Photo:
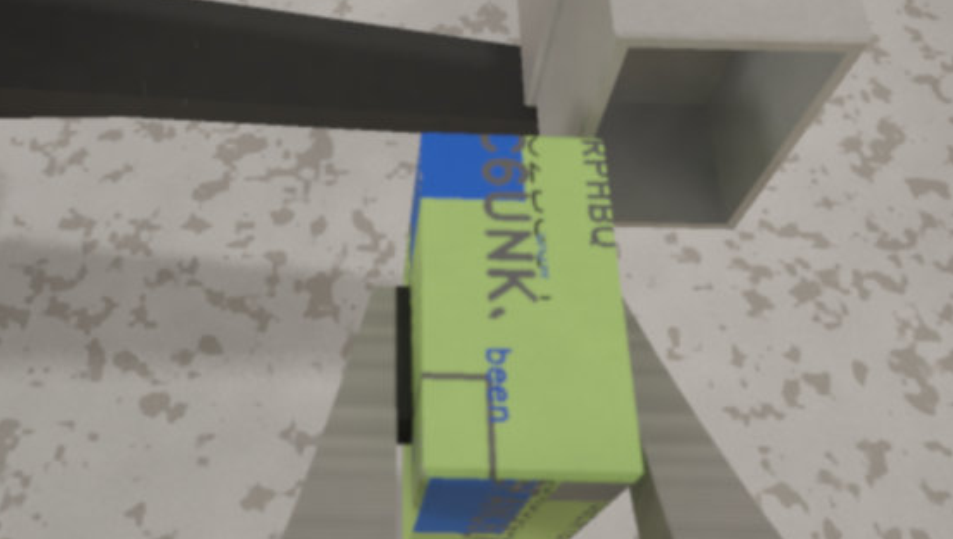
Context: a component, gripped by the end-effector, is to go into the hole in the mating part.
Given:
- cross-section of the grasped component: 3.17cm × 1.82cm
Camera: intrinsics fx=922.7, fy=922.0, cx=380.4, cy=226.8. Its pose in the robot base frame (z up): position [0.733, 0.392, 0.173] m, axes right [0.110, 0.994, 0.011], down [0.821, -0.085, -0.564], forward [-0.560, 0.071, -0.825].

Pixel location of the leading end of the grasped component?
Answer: x=489, y=210
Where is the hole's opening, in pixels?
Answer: x=684, y=148
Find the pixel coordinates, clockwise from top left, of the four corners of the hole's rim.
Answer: x=628, y=47, x=847, y=52, x=726, y=224, x=562, y=220
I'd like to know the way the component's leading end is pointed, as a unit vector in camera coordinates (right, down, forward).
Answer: [0.02, -0.87, 0.49]
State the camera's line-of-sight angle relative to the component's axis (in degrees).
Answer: 60.0
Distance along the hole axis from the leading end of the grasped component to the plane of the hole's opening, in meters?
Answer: 0.008 m
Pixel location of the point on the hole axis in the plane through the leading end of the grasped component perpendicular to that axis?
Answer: x=695, y=209
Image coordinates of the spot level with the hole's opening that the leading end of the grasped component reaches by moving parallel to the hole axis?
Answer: x=487, y=150
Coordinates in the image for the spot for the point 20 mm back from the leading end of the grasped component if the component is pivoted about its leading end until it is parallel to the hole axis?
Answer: x=497, y=376
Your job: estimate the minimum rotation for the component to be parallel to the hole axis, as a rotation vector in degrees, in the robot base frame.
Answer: [0, 0, 0]
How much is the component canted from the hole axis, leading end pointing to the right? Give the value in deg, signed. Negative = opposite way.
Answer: -0.2
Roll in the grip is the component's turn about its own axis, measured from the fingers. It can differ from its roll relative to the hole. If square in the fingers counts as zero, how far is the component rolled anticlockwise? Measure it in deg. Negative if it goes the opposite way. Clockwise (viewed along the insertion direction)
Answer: -1.3
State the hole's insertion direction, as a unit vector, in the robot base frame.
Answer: [-0.99, 0.13, 0.09]
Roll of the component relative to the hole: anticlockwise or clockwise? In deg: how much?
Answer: 1.1° clockwise
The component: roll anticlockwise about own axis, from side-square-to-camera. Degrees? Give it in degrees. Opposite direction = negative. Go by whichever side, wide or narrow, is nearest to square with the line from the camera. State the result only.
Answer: -9.2
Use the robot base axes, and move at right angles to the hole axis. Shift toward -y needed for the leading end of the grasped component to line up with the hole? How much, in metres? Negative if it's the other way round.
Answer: -0.023
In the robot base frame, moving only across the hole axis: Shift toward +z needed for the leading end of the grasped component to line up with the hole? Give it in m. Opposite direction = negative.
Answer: 0.001
